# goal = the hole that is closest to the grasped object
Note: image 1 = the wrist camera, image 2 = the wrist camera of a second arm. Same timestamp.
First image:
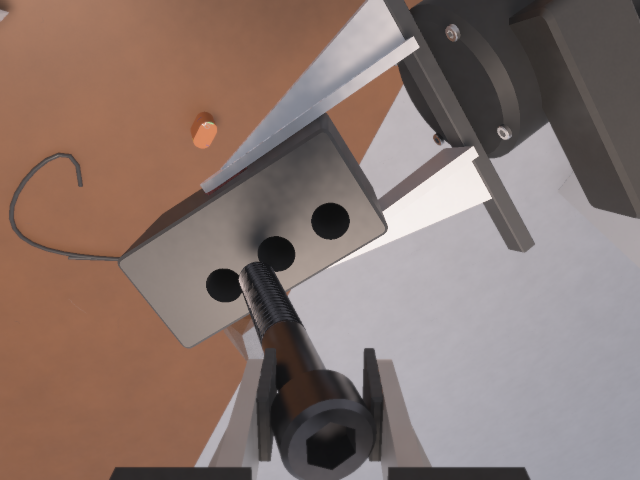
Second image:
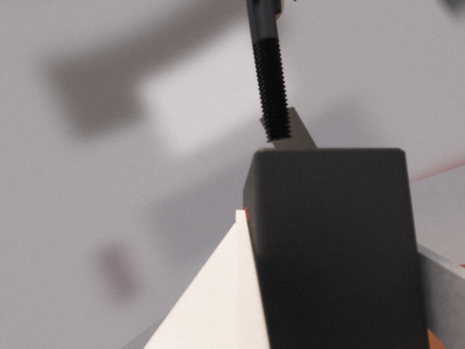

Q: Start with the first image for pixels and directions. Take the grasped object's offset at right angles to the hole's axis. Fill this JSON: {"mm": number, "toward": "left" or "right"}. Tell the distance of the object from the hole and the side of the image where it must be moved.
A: {"mm": 3.6, "toward": "right"}
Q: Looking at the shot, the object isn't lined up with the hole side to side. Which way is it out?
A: Left
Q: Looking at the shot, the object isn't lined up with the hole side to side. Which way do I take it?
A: Right
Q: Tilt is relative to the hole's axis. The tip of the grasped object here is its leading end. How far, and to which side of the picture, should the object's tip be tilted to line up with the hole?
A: 15° to the right
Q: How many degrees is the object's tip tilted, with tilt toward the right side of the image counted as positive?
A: -15°
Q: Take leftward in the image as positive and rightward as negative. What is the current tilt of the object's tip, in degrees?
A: 15°
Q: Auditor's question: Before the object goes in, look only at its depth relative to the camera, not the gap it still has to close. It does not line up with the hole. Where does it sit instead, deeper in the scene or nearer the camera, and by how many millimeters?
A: Deeper in the scene, 3.0 mm
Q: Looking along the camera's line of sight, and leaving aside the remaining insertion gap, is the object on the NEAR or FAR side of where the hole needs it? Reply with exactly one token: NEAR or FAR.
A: FAR
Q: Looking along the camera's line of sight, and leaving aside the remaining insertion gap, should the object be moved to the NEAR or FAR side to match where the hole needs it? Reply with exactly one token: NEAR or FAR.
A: NEAR
